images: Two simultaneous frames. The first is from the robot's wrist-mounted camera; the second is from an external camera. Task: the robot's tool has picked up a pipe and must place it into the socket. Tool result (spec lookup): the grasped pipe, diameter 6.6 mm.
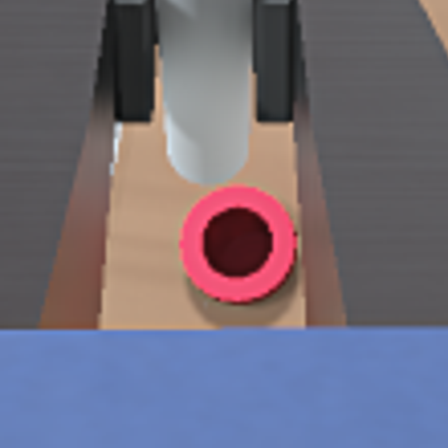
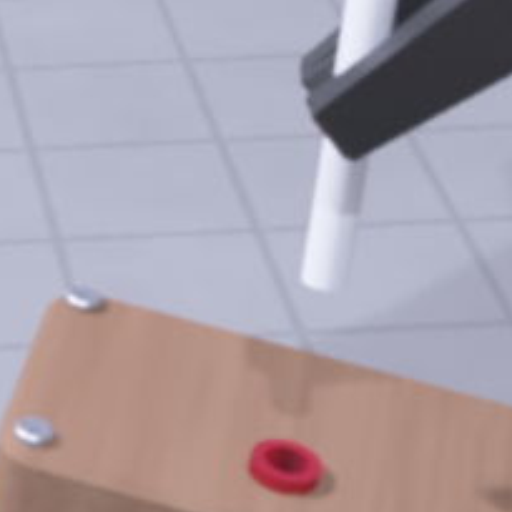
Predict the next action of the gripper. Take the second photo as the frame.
Tilt the pipe's tail end 7 deg right and 7 deg closer to the camera, pivoting on its tip. Move the pipe 2 mm right and 1 mm closer to the camera. Then push it straight in.
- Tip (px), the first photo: (208, 145)
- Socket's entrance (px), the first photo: (237, 242)
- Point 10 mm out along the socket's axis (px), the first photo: (221, 221)
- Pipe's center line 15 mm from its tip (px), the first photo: (206, 80)
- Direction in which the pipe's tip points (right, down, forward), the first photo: [0.01, 0.41, 0.91]
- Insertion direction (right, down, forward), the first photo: [0.15, 0.32, 0.94]
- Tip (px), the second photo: (324, 281)
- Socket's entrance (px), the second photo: (286, 460)
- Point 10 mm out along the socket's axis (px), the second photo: (303, 406)
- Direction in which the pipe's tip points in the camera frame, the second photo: [-0.05, 0.90, 0.44]
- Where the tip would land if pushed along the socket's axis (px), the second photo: (273, 450)
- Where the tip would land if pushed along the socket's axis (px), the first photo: (257, 220)
